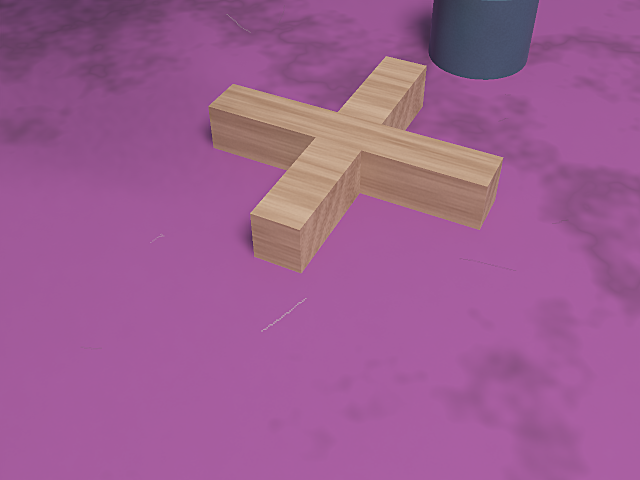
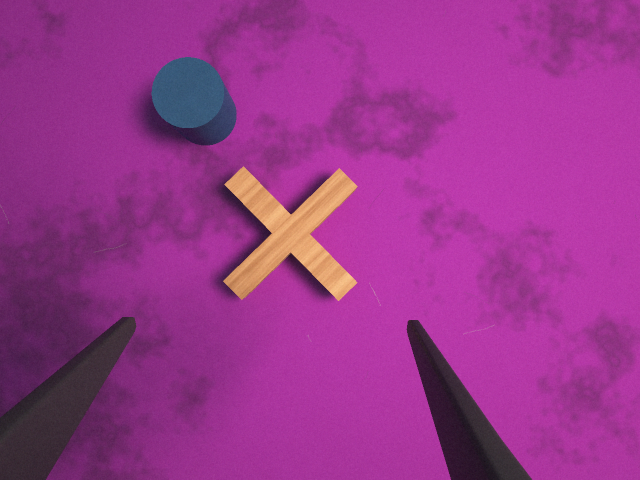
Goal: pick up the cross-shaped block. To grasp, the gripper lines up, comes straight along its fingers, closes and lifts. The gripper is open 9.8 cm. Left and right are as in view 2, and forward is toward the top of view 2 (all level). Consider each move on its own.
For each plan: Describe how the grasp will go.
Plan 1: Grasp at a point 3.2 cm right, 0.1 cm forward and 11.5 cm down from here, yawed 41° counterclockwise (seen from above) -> It's held firmly, and lifts cleanly.
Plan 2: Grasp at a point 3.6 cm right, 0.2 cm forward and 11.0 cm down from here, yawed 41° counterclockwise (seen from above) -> It's held firmly, and lifts cleanly.
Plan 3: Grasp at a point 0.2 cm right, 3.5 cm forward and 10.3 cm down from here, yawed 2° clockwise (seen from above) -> It slips out as the fingers close.
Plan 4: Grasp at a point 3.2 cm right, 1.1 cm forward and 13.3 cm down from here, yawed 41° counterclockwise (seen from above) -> A finger hits the table on the way in.
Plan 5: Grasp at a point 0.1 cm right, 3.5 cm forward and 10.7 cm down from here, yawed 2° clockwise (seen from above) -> It's held firmly, and lifts cleanly.
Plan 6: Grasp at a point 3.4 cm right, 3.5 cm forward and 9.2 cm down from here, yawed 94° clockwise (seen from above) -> The fingers miss it, and close on air.
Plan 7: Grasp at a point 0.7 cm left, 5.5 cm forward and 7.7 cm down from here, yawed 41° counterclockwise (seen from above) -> The fingers miss it, and close on air.
